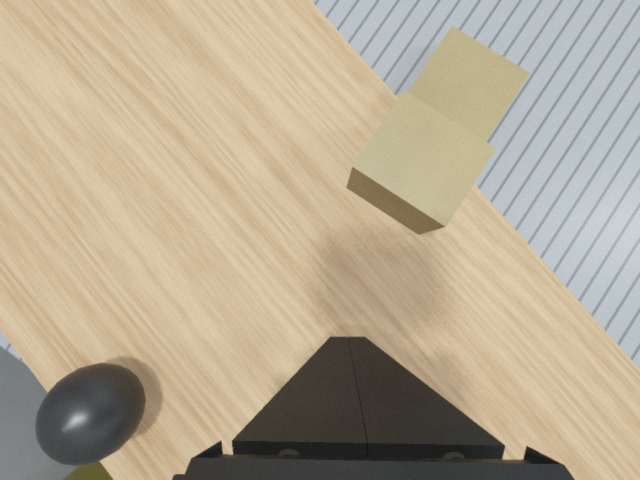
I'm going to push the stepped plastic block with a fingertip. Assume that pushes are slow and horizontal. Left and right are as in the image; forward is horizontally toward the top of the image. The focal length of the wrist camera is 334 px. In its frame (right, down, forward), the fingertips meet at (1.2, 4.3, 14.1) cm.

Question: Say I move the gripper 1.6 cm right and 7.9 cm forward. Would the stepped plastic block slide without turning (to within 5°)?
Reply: No
